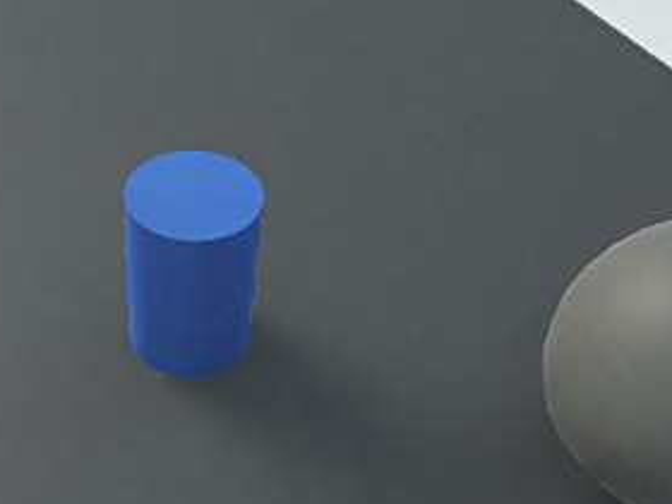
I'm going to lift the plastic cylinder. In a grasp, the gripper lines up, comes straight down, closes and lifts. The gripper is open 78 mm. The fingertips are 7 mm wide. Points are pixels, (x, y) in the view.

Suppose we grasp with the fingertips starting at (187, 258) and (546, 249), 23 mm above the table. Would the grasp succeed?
No
